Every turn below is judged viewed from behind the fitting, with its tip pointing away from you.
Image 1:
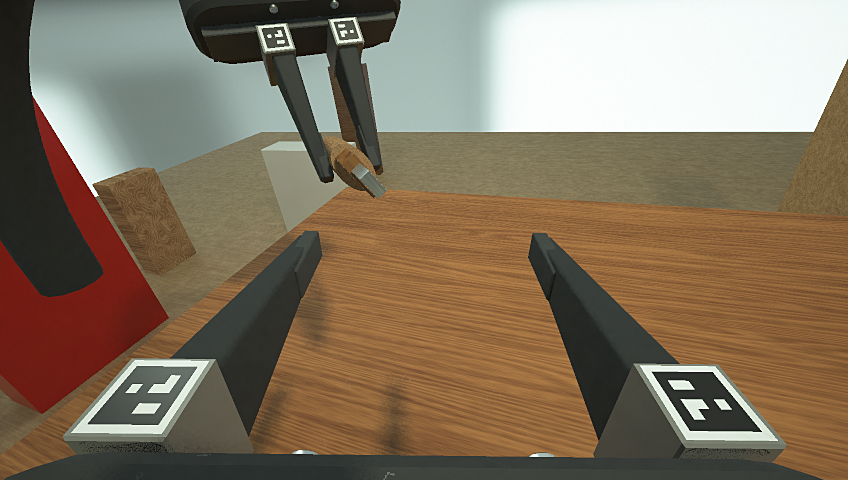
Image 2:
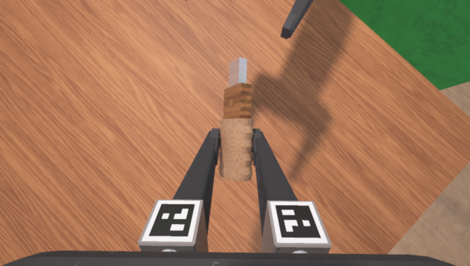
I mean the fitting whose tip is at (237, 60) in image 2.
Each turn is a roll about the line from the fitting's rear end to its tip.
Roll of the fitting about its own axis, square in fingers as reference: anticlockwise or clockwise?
clockwise
